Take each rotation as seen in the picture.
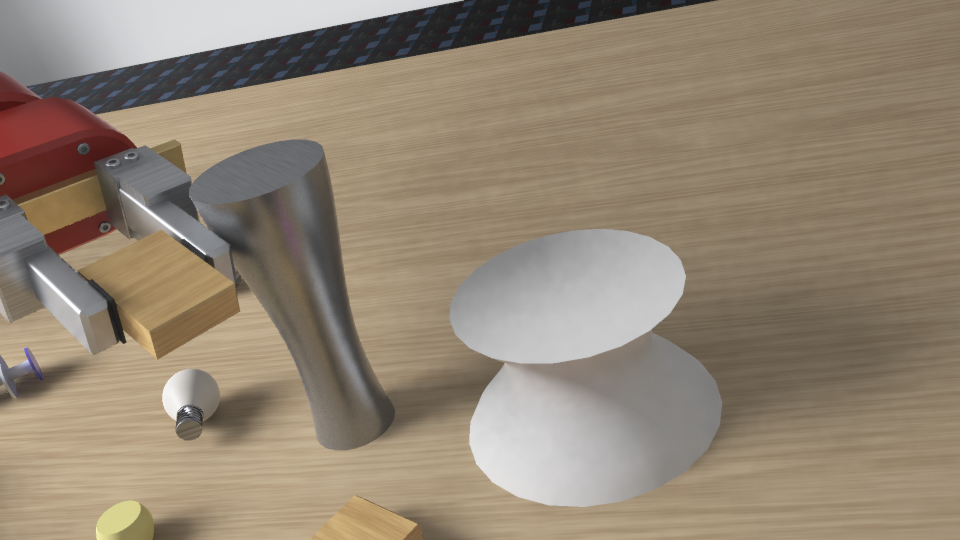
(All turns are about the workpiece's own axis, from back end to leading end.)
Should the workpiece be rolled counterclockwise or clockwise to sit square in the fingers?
clockwise
